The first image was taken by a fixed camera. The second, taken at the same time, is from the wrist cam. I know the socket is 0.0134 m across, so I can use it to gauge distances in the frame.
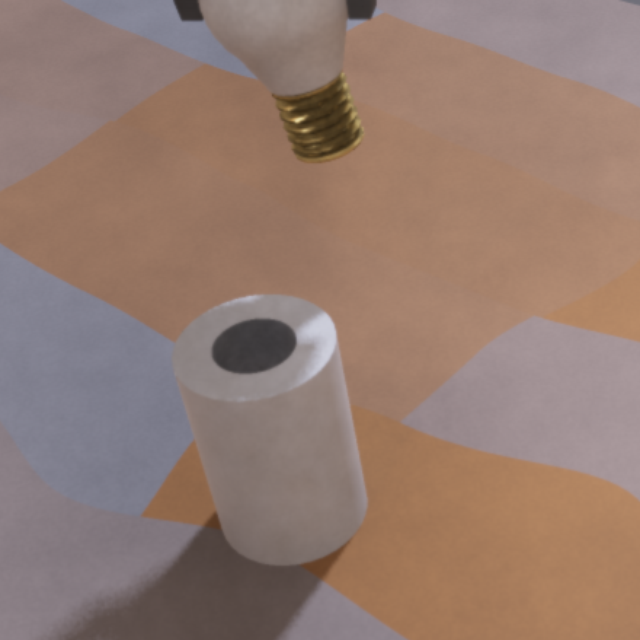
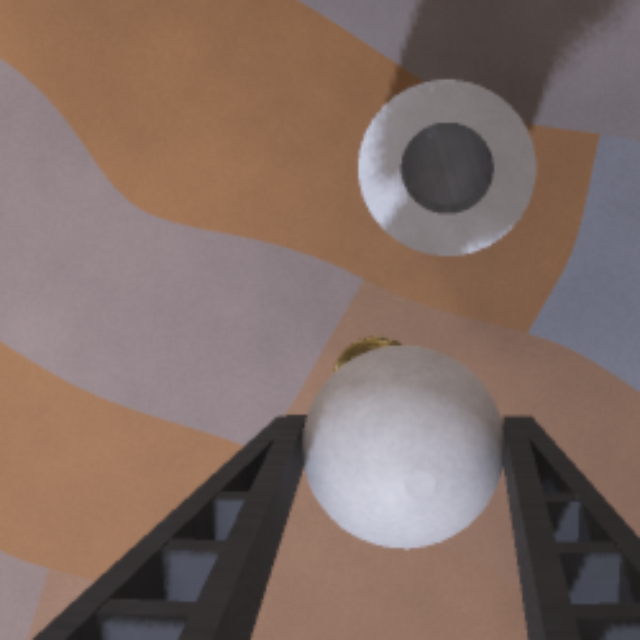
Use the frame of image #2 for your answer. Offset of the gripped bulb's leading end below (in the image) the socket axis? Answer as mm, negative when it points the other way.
26.0
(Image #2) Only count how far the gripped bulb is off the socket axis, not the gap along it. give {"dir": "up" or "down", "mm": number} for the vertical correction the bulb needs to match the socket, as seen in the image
{"dir": "up", "mm": 26.0}
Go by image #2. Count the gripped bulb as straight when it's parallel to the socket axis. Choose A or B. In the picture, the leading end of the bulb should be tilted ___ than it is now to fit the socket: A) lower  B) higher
A
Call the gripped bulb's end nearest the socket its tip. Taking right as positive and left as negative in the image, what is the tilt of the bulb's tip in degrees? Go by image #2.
-10°
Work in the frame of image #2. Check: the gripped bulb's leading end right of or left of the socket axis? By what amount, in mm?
9.6 mm left
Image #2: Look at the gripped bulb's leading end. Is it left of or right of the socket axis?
Left
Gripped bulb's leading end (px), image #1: (330, 145)
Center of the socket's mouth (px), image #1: (254, 345)
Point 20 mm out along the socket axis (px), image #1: (228, 240)
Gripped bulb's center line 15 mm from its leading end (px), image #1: (299, 58)
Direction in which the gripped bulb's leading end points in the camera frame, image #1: [0.24, 0.74, 0.63]
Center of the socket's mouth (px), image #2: (447, 168)
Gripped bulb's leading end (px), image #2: (374, 377)
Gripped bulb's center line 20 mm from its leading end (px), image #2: (396, 429)
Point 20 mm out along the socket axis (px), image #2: (448, 180)
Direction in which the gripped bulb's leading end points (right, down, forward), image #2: [-0.18, -0.30, 0.94]
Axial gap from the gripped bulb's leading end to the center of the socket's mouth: 19.9 mm
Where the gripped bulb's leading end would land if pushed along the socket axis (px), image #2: (382, 342)
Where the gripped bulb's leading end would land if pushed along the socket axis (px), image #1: (347, 247)
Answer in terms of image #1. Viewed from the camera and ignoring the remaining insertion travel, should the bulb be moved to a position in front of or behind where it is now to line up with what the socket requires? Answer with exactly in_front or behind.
in_front
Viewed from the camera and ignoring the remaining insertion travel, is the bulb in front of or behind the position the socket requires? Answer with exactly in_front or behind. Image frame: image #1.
behind
